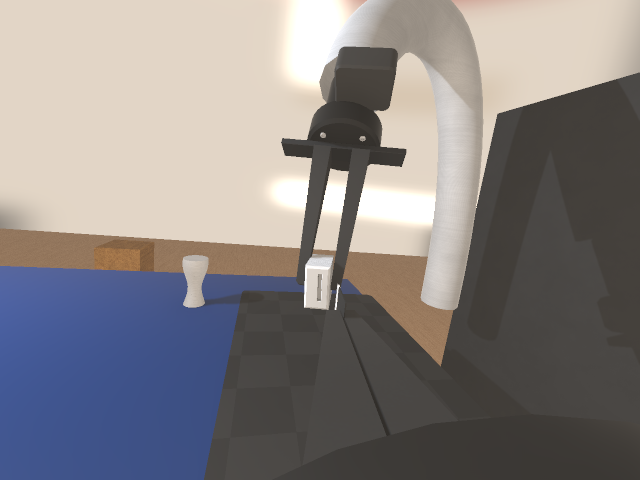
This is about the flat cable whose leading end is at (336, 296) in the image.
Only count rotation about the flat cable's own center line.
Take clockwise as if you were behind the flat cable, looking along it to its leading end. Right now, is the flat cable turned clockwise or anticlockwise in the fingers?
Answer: Clockwise
